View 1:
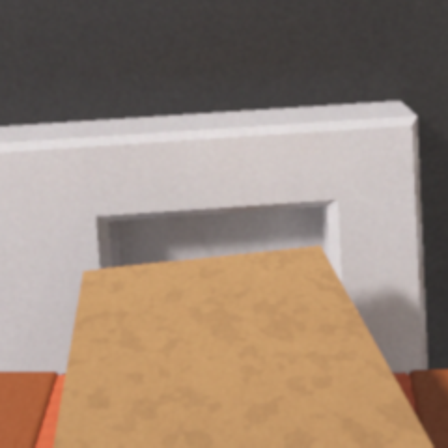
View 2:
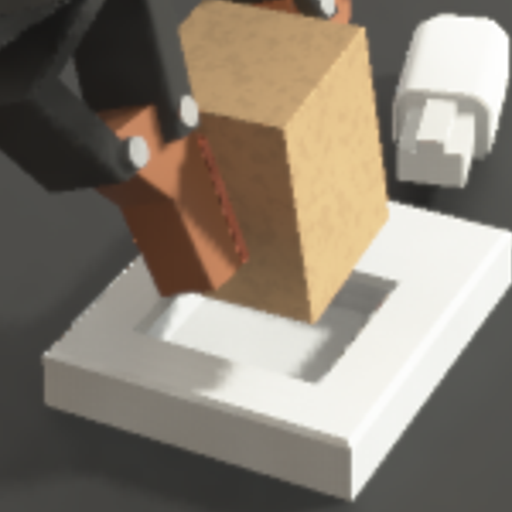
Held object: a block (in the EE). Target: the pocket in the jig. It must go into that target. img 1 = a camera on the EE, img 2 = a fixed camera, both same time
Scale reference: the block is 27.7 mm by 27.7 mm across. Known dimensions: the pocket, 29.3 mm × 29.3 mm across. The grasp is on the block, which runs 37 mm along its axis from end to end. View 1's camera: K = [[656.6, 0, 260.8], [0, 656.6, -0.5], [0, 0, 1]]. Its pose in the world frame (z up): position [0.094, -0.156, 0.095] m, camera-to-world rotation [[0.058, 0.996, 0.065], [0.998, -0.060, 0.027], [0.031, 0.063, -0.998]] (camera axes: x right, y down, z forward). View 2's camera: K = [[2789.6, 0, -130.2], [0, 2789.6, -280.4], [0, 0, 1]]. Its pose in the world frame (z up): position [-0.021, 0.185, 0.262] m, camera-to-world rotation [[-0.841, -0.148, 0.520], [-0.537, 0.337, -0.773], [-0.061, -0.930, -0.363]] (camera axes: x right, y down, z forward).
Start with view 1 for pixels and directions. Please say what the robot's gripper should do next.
Swing the block's back end 9° to the left and 2° nearer to the camera, pivoting on its leading end. Shift the block 0.002 m to the right. Then guide it straight in.
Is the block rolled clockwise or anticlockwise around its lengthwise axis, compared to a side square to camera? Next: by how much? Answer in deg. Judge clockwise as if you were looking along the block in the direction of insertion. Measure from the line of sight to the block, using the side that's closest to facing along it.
6° clockwise
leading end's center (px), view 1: [208, 366]
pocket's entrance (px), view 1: [224, 324]
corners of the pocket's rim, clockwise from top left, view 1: [106, 225], [328, 209], [339, 420], [122, 437]
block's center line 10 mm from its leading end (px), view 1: [218, 429]
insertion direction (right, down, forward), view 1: [-0.03, -0.06, 1.00]
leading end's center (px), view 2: [272, 251]
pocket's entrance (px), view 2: [267, 306]
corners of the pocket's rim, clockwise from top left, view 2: [224, 239], [390, 284], [314, 379], [143, 328]
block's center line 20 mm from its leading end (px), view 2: [256, 149]
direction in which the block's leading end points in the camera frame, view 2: [0.19, 0.88, 0.44]
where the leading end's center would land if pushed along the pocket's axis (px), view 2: [272, 301]
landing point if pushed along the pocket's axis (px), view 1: [212, 324]
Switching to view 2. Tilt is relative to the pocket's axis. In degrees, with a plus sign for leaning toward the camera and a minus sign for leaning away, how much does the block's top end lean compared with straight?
+6°
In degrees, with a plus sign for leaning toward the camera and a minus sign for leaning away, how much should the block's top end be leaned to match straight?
-6°
